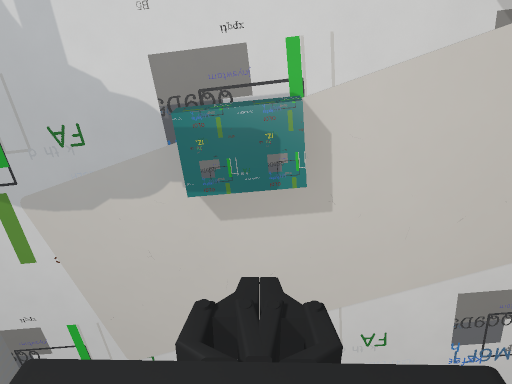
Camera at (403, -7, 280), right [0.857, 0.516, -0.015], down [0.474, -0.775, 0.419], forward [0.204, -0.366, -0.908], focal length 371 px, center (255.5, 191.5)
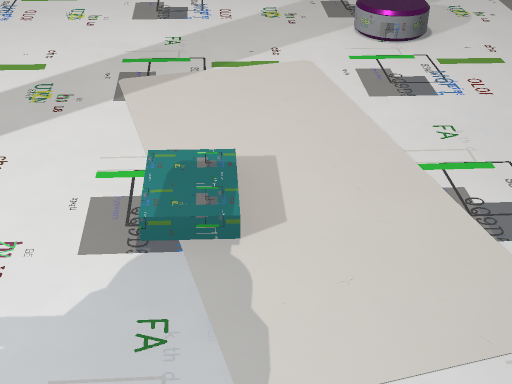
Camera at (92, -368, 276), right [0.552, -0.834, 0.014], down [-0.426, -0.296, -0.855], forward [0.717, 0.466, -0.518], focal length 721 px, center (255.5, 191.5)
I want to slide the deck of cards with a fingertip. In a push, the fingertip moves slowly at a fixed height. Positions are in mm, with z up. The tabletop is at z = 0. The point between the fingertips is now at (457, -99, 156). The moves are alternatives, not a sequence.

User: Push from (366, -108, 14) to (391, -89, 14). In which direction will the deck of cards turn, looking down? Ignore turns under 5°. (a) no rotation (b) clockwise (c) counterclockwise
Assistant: b

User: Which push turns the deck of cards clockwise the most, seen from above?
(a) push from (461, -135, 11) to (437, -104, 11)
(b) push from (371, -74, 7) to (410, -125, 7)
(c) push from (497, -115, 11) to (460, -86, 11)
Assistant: (a)

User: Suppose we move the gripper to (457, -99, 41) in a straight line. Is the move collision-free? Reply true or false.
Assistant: true

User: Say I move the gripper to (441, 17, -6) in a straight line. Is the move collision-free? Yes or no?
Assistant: No
